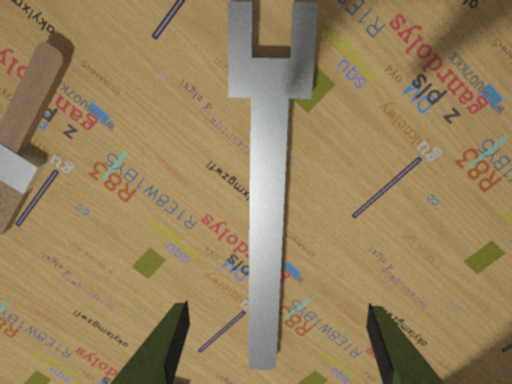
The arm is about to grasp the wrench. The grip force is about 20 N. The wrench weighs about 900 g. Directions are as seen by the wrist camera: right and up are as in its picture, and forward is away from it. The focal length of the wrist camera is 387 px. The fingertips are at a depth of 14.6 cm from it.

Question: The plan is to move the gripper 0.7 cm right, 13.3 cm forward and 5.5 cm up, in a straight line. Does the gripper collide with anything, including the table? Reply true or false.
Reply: false
